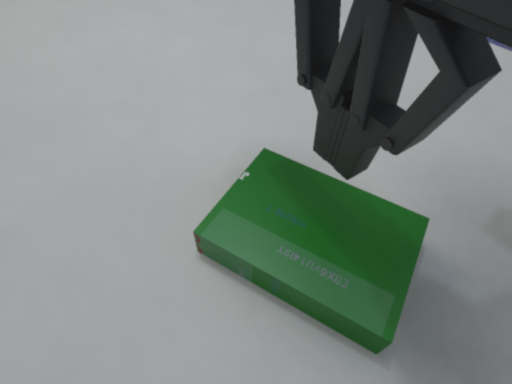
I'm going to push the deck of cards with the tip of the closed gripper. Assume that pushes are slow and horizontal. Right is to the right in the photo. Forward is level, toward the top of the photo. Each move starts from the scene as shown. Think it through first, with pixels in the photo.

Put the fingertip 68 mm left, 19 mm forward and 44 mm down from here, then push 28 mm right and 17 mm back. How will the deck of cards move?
Center of mass: (311, 235)
Path: (202, 187) to (250, 210)
The line of the push goes through the center of mass.
That leaves almost no lever to turn it.
Answer: It slides along with almost no turn.

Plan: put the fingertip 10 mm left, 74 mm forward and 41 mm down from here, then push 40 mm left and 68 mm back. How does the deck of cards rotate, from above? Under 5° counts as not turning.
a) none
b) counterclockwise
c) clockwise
Center of mass: (311, 235)
Path: (294, 124) to (231, 201)
Looking along the push, its line passes 48 mm right of the center of mass.
Pushing on the right turns it counterclockwise.
Answer: b

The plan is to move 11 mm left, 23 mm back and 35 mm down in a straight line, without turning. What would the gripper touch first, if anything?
Path of the gripper's tip: (339, 158) to (308, 243)
Height above the table: 49 mm to 14 mm
After 38 mm, a finger hits the deck of cards at (303, 239).
Answer: The deck of cards
